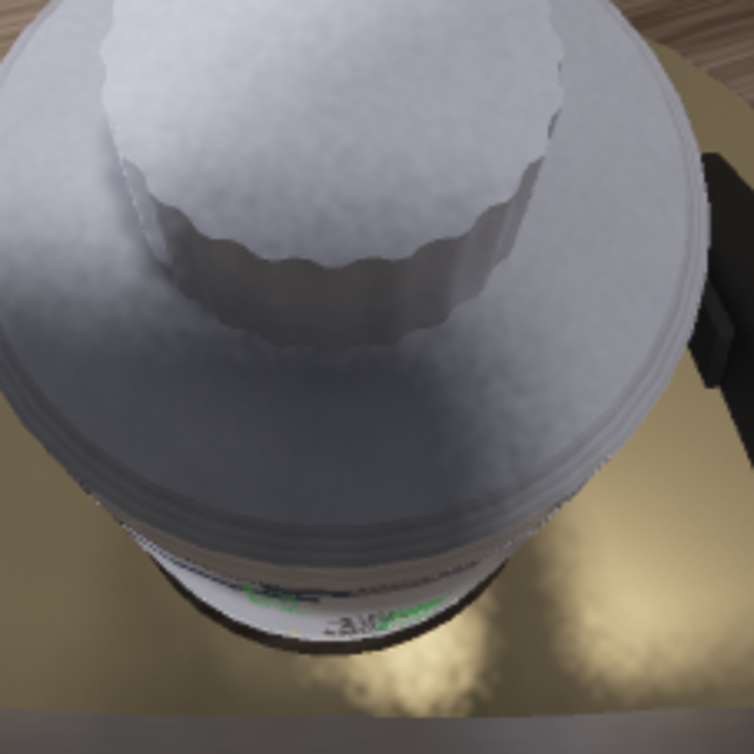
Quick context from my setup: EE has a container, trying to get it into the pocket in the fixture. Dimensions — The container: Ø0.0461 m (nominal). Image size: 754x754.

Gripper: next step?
It's lined up and straight, so push it straight in.

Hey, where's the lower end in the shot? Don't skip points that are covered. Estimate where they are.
(330,441)

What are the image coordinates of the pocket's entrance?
(330,455)

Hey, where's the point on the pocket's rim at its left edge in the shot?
(125,447)

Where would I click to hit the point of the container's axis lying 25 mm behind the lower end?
(330,376)

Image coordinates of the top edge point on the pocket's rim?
(332,271)

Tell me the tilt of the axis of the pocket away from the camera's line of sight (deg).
13

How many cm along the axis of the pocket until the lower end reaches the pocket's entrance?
Hard to tell when looking along the axis: about 0.30 to 1.80 cm. A side view would settle it.

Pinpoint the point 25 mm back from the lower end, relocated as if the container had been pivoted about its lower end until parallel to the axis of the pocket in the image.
(329,376)

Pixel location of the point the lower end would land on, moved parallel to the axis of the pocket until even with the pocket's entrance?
(330,465)
